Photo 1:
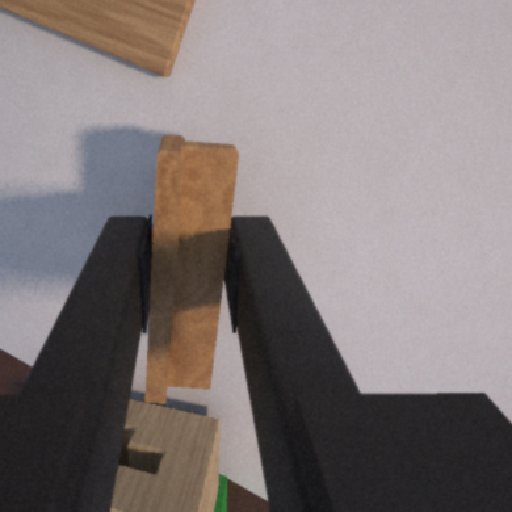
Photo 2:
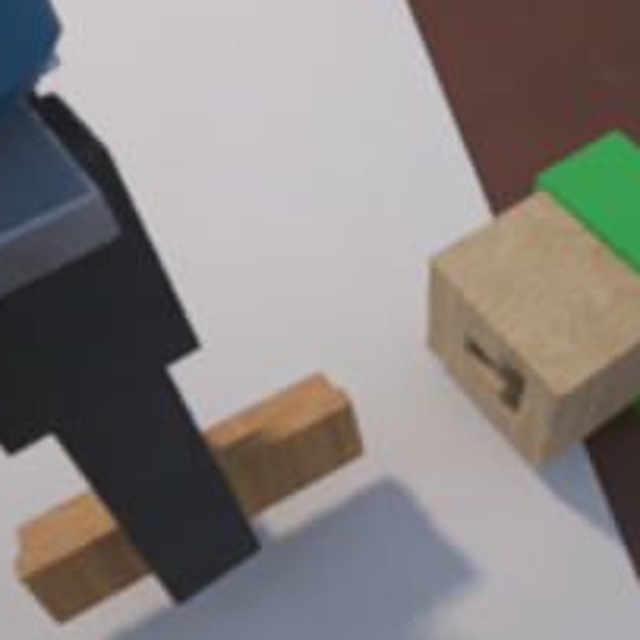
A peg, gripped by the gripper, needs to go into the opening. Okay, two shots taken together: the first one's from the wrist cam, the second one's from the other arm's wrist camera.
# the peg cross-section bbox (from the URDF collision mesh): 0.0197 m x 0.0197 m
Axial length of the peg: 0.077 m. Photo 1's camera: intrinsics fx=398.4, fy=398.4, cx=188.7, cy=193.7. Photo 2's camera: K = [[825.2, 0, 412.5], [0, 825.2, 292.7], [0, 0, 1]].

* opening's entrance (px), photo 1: (132, 455)
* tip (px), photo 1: (178, 380)
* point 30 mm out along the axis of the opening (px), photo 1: (128, 386)
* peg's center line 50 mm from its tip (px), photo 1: (190, 240)
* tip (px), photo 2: (341, 402)
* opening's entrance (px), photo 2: (492, 371)
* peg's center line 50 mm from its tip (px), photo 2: (147, 506)
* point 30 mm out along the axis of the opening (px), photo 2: (393, 438)
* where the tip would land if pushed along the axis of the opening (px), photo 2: (450, 333)
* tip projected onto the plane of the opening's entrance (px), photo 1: (179, 459)

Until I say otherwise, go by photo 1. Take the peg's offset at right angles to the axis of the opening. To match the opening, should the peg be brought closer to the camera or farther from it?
Farther

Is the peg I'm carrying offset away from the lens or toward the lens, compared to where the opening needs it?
It's offset toward the lens.

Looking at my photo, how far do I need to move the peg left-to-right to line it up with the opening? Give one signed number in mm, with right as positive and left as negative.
-16.3 mm

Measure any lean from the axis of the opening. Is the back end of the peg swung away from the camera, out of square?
No

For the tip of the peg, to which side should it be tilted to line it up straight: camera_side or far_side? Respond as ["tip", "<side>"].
["tip", "camera_side"]

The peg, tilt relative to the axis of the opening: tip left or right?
left

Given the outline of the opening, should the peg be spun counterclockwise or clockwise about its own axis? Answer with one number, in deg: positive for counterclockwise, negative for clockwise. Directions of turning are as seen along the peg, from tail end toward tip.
-15

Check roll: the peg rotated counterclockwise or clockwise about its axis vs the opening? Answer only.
counterclockwise
